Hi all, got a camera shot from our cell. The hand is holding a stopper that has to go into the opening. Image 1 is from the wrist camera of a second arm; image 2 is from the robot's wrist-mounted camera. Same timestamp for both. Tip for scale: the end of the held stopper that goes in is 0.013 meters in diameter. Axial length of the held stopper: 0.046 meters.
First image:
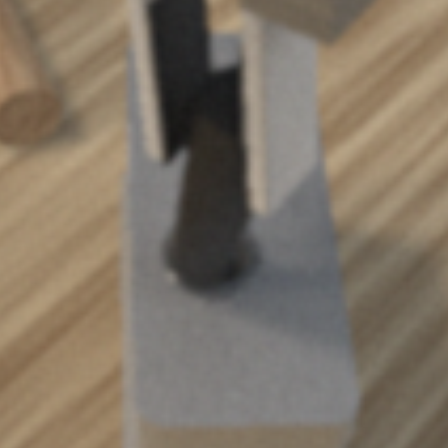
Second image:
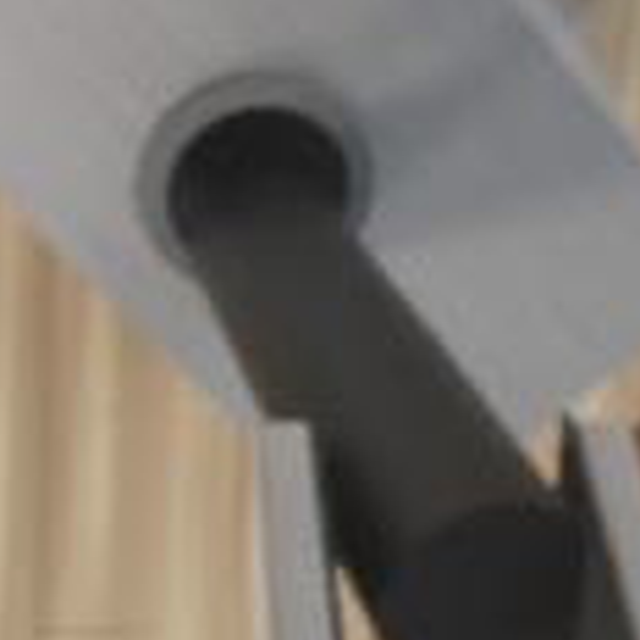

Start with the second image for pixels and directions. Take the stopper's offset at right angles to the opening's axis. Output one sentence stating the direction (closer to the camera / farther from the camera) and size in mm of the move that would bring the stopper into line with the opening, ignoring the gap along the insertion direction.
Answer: Move it 3.4 mm closer to the camera.
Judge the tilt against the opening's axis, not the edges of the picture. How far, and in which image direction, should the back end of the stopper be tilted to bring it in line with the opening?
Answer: 7.0° to the left
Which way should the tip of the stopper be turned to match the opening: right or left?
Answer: Right
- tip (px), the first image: (200, 261)
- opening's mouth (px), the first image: (210, 252)
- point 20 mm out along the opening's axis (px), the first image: (215, 181)
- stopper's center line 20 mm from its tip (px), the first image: (217, 198)
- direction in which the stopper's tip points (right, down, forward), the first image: [-0.07, 0.58, 0.81]
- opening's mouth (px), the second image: (258, 191)
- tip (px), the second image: (262, 242)
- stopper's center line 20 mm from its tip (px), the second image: (349, 378)
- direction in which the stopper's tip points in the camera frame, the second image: [-0.26, -0.47, 0.84]
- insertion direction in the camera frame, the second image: [-0.13, -0.49, 0.86]
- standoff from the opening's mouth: 1.2 mm
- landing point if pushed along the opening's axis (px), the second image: (260, 234)
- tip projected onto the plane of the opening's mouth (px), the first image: (199, 265)
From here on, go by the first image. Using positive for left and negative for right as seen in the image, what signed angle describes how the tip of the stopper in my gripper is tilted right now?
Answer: 6.2°
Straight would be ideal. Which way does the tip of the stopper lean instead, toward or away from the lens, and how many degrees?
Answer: Away from the lens, 3.7°
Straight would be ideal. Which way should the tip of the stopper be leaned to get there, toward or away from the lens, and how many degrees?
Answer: Toward the lens, 3.7°
